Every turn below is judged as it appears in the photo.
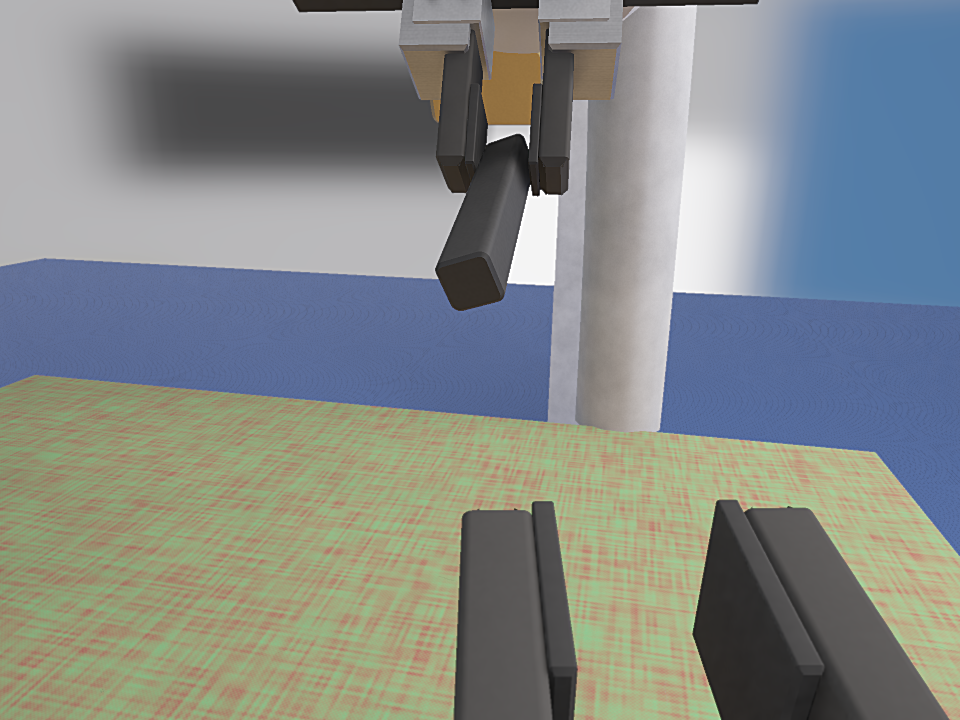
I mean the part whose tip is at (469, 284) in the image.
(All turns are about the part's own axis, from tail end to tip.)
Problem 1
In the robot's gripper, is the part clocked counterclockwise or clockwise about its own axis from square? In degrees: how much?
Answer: counterclockwise, 19°

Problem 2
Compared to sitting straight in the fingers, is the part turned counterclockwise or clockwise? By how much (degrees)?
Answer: counterclockwise, 19°
